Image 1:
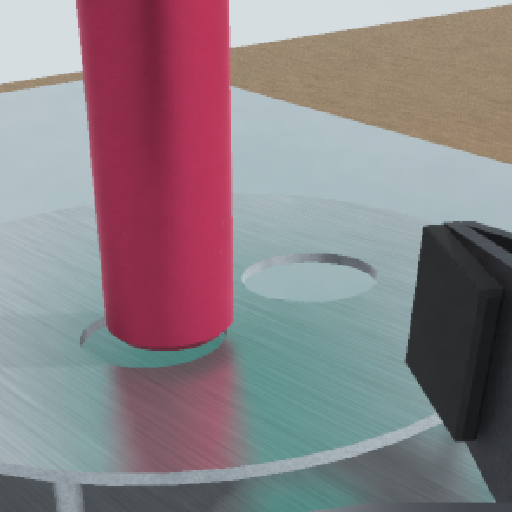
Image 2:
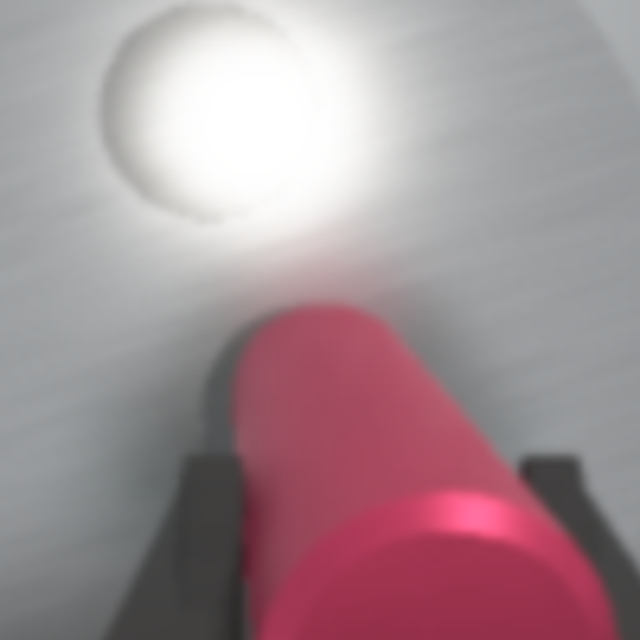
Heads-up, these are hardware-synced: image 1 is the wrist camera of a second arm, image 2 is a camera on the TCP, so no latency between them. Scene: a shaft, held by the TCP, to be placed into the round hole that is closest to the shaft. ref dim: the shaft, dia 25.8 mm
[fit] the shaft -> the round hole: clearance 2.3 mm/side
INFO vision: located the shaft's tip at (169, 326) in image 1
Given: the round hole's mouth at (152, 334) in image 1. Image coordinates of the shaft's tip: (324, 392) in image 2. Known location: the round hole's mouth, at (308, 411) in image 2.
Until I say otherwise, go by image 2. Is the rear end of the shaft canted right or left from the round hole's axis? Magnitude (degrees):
right, 1.7°
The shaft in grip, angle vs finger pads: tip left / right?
left
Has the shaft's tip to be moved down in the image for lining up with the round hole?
yes
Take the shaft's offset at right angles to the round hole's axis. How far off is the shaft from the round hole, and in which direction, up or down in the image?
3.0 mm up
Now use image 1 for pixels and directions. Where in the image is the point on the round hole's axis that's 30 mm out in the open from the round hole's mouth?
(142, 191)
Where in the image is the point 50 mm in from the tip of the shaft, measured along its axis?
(156, 70)
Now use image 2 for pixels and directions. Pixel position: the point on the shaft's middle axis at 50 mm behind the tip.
(359, 475)
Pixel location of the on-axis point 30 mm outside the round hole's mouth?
(317, 457)
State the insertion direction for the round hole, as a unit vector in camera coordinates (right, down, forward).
[0.00, -0.25, 0.97]
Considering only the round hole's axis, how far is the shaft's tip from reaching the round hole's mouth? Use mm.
2.0 mm
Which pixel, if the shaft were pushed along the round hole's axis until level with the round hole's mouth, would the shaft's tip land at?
(324, 390)
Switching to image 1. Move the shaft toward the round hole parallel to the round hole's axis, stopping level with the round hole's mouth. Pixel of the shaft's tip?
(170, 335)
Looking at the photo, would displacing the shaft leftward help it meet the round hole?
Yes
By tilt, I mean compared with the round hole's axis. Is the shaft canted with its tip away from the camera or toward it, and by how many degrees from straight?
Tip away from the camera, 1.7°
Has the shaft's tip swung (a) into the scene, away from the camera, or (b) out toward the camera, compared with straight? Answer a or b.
a
